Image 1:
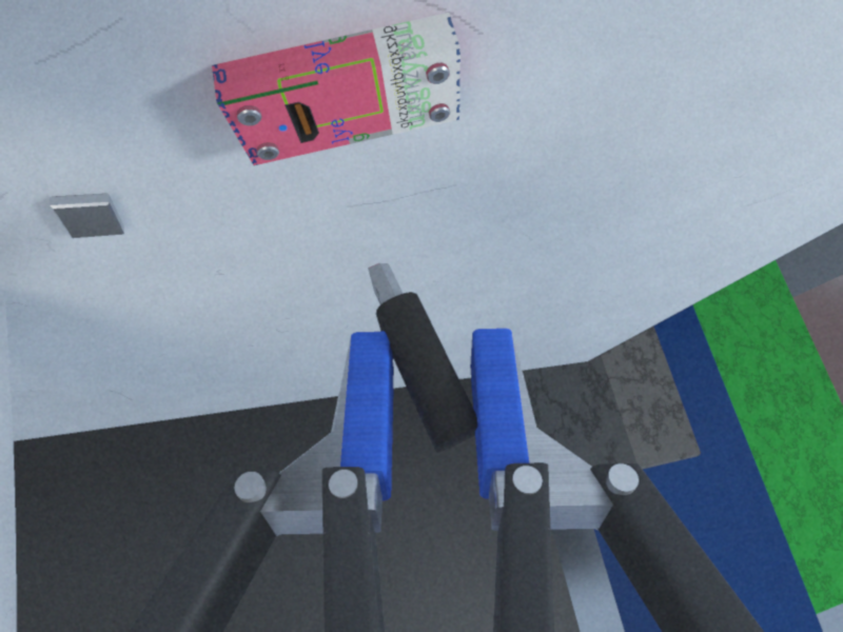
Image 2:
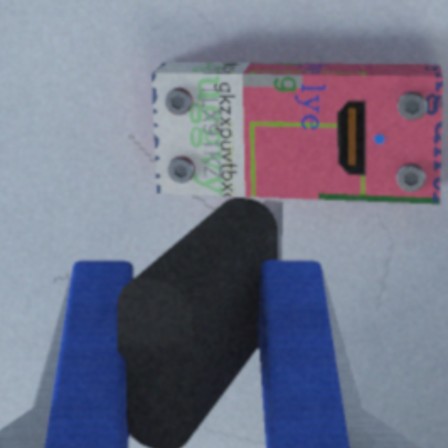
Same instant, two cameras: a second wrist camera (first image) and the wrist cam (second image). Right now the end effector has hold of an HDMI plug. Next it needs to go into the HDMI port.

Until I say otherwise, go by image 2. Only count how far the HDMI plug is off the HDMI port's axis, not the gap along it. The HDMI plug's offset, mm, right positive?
-10 mm
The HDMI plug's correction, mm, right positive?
10 mm
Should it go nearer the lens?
Yes
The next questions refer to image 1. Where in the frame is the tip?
(380, 276)
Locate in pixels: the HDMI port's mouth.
(303, 122)
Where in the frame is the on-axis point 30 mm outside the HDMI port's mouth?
(323, 230)
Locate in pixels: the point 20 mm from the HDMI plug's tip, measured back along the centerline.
(419, 358)
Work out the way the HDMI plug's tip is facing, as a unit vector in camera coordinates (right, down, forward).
[-0.42, -0.86, 0.29]
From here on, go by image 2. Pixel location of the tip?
(268, 244)
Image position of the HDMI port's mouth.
(351, 138)
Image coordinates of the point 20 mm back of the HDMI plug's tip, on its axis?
(216, 299)
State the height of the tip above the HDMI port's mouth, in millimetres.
45
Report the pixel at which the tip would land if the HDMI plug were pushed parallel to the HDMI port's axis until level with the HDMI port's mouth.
(297, 151)
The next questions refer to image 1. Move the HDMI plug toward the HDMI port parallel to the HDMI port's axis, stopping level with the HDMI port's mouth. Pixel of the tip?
(343, 104)
